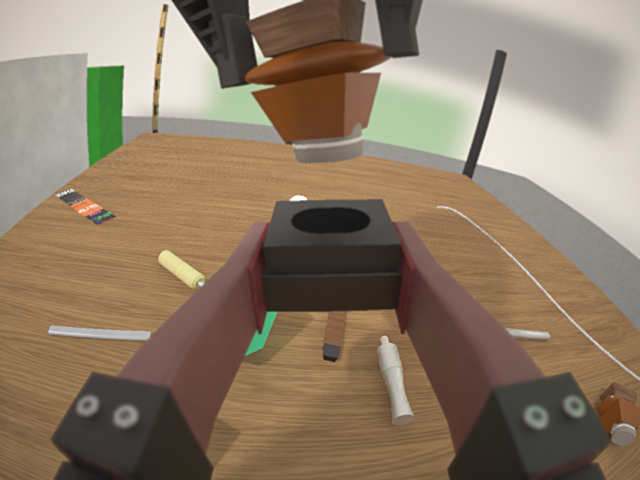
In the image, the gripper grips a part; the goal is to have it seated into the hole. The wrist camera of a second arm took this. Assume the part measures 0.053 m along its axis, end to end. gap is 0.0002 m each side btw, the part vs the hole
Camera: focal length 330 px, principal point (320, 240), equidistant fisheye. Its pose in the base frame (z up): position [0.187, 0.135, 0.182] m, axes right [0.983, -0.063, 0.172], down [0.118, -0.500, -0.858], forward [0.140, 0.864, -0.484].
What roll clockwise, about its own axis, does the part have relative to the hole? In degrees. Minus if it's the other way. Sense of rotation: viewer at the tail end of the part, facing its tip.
30
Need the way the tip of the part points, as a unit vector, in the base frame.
[0.32, -0.09, -0.94]
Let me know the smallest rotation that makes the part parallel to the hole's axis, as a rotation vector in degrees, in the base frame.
[5, 8, 1]
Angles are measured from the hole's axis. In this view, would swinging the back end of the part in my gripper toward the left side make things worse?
Yes
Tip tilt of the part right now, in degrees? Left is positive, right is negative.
-8°
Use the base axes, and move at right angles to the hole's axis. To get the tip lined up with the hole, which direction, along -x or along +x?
-x
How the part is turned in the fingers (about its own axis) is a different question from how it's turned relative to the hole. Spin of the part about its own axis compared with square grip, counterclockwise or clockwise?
Clockwise
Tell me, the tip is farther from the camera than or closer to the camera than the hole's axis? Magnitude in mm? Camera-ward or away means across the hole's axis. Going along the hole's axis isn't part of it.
18.8 mm farther
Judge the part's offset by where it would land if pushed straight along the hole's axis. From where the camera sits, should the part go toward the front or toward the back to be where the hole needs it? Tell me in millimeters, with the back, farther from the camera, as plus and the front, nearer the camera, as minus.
-18.8 mm
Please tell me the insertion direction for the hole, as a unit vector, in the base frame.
[0.19, 0.00, -0.98]
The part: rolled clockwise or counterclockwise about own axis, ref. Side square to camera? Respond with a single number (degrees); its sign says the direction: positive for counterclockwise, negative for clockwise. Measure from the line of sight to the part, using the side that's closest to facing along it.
-30
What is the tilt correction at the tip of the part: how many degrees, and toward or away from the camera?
4° away from the camera
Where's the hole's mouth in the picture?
(330, 219)
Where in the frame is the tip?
(329, 156)
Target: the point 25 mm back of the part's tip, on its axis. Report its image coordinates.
(318, 87)
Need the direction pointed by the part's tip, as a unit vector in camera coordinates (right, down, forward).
[0.16, 0.89, 0.43]
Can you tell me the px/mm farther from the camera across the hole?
1.4
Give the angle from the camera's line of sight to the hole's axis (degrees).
63
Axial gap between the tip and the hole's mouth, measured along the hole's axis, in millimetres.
15.5 mm
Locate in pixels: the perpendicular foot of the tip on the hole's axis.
(330, 173)
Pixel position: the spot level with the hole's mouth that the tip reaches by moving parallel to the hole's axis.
(330, 196)
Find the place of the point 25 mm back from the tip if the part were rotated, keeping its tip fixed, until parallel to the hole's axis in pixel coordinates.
(329, 86)
